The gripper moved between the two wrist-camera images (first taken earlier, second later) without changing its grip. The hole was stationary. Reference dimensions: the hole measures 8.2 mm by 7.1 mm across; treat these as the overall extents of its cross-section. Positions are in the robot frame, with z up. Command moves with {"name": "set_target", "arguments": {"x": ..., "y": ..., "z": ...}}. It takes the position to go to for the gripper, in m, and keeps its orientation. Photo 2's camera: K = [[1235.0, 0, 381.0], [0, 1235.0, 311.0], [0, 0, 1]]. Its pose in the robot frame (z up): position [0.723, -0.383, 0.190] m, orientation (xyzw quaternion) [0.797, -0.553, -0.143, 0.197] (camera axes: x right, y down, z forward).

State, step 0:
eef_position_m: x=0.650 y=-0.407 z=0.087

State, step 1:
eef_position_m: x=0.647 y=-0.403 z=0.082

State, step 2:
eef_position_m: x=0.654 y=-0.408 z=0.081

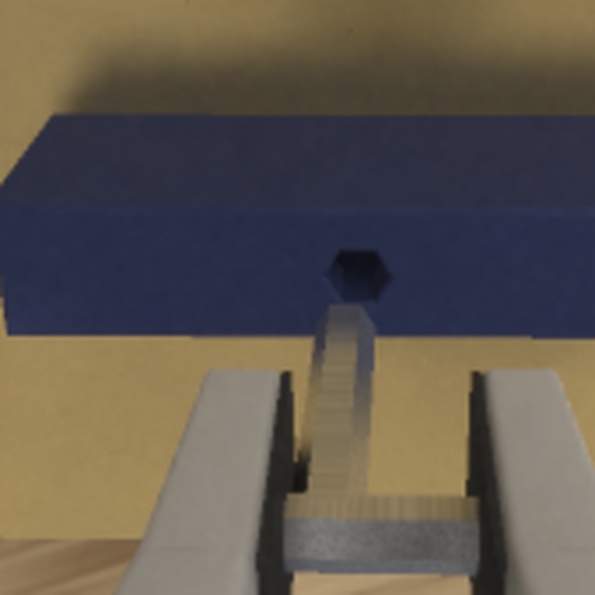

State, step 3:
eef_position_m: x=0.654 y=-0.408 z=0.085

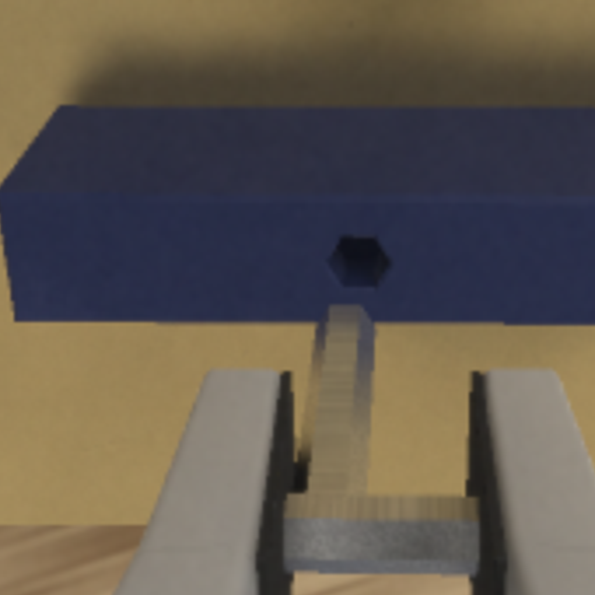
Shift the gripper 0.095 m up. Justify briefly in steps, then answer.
Now at x=0.654 y=-0.408 z=0.085
Move by x=0.000 y=0.000 z=0.095
x: 0.654 + 0.000 = 0.654
y: -0.408 + 0.000 = -0.408
z: 0.085 + 0.095 = 0.180
=> {"name": "set_target", "arguments": {"x": 0.654, "y": -0.408, "z": 0.180}}

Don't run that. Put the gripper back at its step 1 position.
{"name": "set_target", "arguments": {"x": 0.647, "y": -0.403, "z": 0.082}}
